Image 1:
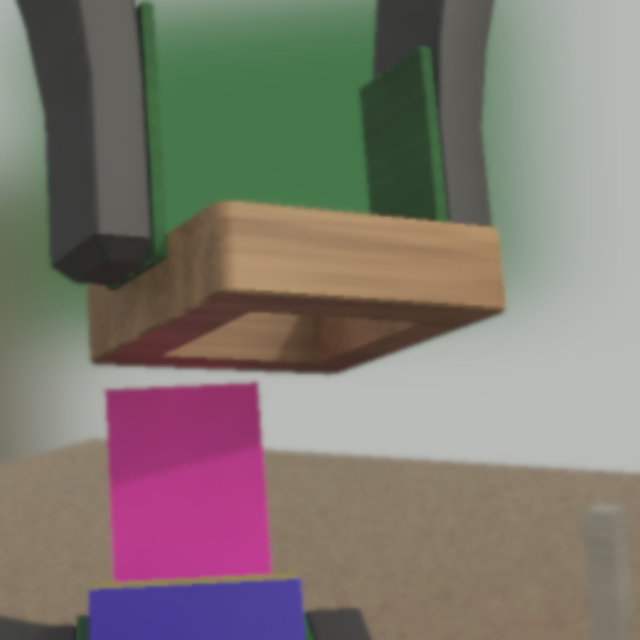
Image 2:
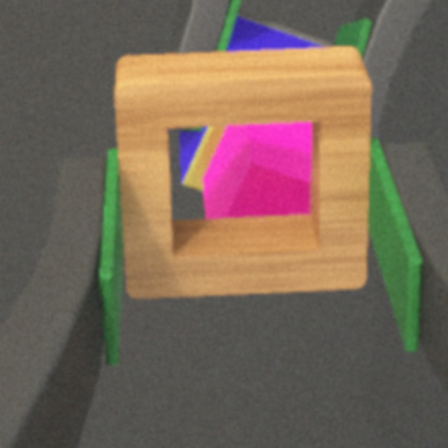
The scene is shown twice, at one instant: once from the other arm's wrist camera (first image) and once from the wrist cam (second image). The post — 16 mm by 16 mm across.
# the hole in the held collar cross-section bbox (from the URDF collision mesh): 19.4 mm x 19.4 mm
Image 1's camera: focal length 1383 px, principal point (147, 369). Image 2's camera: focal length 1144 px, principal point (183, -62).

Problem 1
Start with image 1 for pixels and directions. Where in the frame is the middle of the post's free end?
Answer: (178, 399)

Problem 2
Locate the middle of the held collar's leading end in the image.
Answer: (288, 339)

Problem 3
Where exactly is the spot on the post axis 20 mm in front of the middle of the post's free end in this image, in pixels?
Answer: (168, 224)

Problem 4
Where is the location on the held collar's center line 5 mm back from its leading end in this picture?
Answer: (284, 292)

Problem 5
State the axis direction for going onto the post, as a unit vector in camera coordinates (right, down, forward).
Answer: [0.05, 0.98, -0.20]

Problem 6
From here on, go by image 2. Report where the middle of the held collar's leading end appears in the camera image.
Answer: (240, 156)

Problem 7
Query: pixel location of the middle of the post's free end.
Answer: (281, 225)

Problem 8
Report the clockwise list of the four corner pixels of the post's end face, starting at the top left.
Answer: (251, 163), (355, 198), (309, 285), (208, 253)

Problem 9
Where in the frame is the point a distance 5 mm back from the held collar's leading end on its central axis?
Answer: (242, 176)

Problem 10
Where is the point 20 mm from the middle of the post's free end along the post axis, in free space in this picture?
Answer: (298, 317)

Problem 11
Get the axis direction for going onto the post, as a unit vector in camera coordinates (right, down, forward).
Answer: [-0.03, -0.35, 0.94]

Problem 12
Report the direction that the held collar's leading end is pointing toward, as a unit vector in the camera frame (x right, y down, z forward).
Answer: [-0.03, -0.35, 0.94]

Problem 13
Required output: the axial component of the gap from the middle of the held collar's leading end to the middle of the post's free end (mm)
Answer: 4 mm

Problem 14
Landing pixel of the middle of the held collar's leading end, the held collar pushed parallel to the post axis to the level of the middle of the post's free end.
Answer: (238, 142)

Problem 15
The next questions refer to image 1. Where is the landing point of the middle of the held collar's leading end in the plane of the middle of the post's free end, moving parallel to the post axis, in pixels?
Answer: (290, 375)

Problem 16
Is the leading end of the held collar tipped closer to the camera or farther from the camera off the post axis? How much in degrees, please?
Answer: 0°

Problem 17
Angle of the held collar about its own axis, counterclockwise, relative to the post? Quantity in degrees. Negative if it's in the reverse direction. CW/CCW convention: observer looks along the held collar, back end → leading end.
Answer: 24

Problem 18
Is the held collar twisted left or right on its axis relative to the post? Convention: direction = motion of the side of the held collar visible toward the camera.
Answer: Right

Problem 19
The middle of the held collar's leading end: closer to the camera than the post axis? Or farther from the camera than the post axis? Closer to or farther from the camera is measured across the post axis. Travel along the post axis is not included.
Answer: Closer

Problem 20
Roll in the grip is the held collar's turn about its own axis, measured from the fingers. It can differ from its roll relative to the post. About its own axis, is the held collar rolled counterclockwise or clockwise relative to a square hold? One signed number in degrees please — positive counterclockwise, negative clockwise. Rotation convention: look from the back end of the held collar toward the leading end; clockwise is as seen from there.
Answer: 0

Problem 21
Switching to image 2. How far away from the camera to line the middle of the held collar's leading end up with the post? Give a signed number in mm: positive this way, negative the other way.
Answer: 15

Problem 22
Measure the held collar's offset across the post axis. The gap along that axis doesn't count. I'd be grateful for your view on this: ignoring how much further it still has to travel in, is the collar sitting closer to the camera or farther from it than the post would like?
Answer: closer
